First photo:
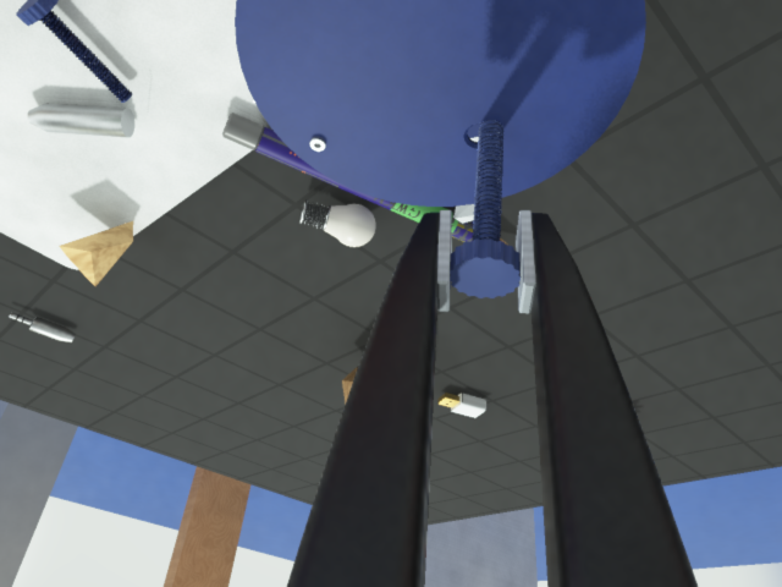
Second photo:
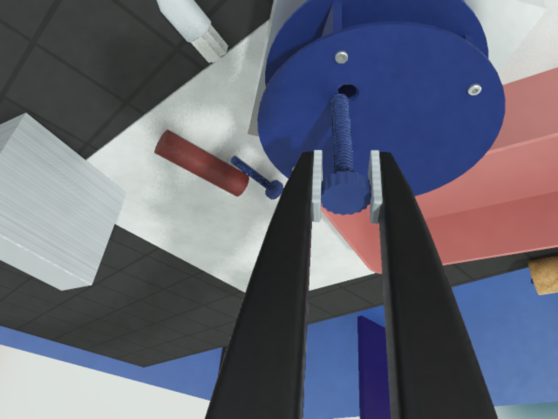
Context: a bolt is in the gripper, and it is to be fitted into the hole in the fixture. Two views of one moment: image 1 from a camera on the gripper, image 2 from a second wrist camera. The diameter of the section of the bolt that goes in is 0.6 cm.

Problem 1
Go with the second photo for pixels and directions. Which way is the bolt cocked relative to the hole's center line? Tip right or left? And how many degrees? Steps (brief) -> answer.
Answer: Tip at [339, 100]
30 mm back along its center line: [343, 164]
If it were straight, that would be at [339, 166]
The difference has a component of 4.4 px right
At about 3.38 px/mm, that's 4.4 / 3.38 = 1.3 mm
Its rear end leans asin(1.3 / 30) = 2° that way, so its tip points left
=> left, 2°
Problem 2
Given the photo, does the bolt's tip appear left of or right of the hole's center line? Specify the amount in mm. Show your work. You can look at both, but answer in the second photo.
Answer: Tip at [339, 100], hole at [347, 93]
Gap along the axis ≈ 0.3 mm
Pushed straight in, it lands at [339, 99]
Its miss has a component of 7.6 px left
Scale that way ≈ 2.98 px/mm
Offset = 7.6 / 2.98 = 2.6 mm
=> left, 2.6 mm
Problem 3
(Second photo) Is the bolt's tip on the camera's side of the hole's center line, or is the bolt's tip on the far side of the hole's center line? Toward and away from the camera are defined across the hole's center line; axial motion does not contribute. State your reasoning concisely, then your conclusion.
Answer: The second photo: tip at [339, 100], hole at [347, 93]
The first photo: tip at [491, 128], hole at [480, 136]
Let g be the gap along the axis, d the offset away from the second photo's camera, and s the offset to the right in the second photo
s ≈ -2.5 mm
In the second photo it looks 2.1 mm out along the axis: 0.64 g + 0.77 d + 0.01 s = 2.1
In the first photo it looks -1.7 mm out along the axis: 0.65 g - 0.76 d = -1.7
Solving: g = 0.3 mm, d = 2.5 mm
=> far side
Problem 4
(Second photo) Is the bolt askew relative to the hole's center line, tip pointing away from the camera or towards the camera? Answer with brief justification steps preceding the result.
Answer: Tip at [339, 100]
30 mm back along its center line: [343, 164]
If it were straight, that would be at [339, 166]
The difference has a component of 2.3 px towards the camera
At about 2.2 px/mm, that's 2.3 / 2.2 = 1.0 mm
Its rear end leans asin(1.0 / 30) = 2° that way, so its tip points away from the camera
=> away
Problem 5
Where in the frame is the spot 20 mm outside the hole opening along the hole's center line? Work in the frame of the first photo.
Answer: [480, 195]
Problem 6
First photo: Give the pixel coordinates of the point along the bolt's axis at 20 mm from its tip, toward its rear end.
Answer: [488, 190]
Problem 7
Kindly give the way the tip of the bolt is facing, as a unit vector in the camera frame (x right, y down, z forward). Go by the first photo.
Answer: [0.12, -0.82, 0.55]
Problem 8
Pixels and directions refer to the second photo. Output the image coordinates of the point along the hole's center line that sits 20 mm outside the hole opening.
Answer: [347, 136]
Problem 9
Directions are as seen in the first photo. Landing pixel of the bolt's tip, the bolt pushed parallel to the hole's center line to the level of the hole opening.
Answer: [491, 127]
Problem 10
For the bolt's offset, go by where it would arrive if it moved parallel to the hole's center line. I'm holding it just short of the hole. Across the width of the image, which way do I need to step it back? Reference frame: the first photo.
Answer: To the left.
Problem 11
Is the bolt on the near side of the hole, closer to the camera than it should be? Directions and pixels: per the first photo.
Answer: Yes
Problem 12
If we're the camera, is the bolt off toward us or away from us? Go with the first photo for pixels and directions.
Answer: toward us
